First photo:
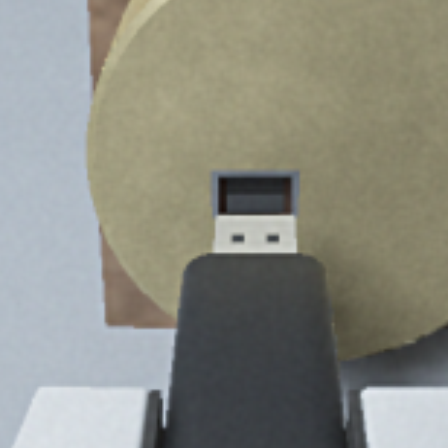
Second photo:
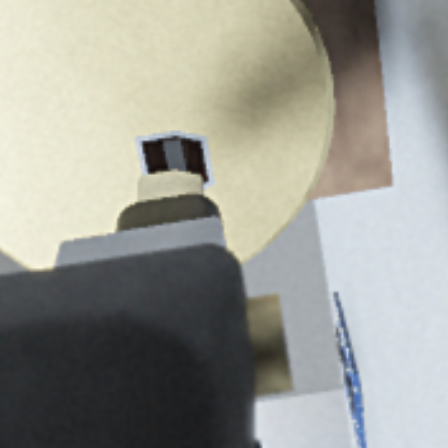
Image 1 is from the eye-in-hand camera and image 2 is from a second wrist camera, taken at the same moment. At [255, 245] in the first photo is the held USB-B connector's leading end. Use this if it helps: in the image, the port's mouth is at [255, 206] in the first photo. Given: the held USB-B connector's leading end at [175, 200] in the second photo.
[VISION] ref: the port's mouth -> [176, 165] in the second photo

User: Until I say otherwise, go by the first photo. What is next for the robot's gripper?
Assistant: It's lined up and straight, so slide it straight in.
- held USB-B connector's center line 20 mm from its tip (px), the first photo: [255, 347]
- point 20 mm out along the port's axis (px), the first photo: [254, 295]
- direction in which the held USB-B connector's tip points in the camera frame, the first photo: [-0.01, -0.42, 0.91]
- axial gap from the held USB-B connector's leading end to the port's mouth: 0.96 cm
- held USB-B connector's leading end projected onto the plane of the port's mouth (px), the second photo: [175, 165]
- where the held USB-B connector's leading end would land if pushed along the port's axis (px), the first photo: [255, 206]
